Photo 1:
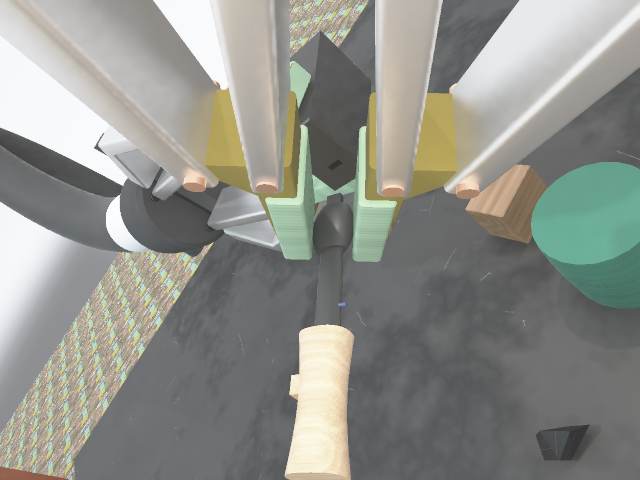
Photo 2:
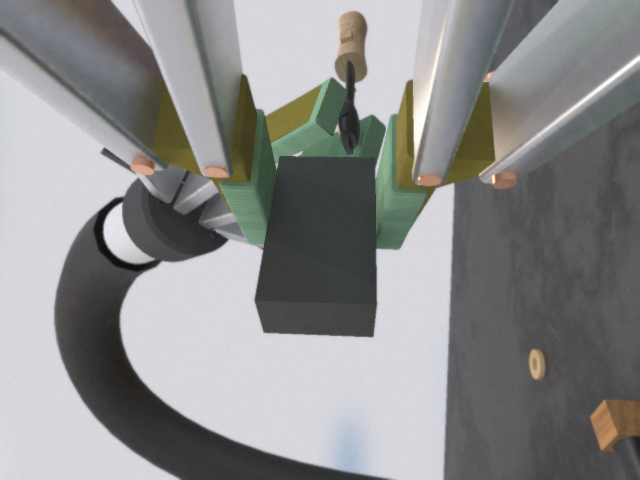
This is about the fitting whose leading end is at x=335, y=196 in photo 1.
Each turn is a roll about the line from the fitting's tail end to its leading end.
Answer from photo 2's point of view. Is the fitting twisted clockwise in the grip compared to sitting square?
Yes
